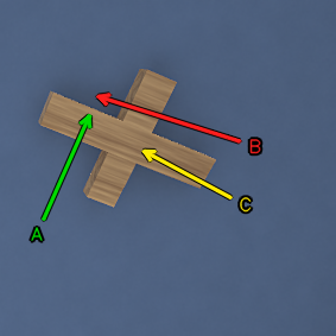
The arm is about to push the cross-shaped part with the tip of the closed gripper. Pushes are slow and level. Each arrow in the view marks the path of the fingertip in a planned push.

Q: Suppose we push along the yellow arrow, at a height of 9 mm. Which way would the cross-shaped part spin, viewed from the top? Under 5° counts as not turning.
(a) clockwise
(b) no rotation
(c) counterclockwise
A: b
